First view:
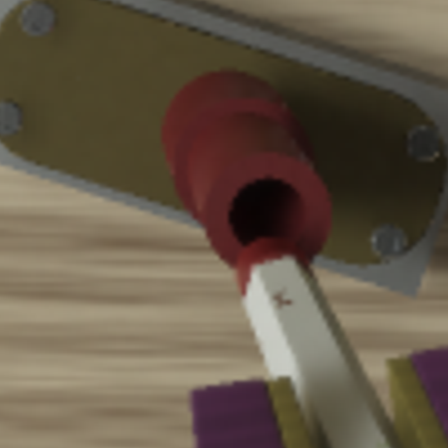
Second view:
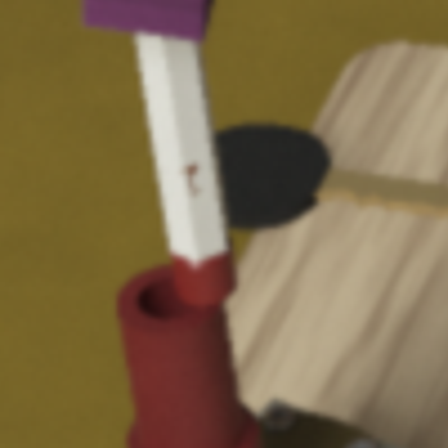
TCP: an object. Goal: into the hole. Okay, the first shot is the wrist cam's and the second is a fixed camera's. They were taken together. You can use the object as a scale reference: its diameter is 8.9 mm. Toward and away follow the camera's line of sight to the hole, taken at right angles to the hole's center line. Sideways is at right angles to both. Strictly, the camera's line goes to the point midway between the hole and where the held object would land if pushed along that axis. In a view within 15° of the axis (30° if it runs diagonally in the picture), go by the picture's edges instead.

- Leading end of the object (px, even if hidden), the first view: (270, 270)
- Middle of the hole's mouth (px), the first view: (267, 216)
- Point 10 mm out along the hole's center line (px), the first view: (278, 237)
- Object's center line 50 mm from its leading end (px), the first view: (340, 424)
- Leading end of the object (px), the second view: (208, 291)
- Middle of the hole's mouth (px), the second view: (169, 298)
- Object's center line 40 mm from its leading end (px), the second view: (172, 62)
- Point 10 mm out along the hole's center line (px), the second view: (160, 243)
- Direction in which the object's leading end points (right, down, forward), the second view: [0.11, 0.70, 0.71]
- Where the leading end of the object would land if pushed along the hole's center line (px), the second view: (210, 302)
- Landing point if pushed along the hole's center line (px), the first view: (268, 265)

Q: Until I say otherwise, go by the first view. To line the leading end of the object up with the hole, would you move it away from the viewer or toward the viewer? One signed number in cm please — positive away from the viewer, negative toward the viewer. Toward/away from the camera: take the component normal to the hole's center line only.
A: -0.6

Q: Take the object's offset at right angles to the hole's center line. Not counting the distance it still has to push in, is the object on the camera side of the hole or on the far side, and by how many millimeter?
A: On the far side, 6 mm.
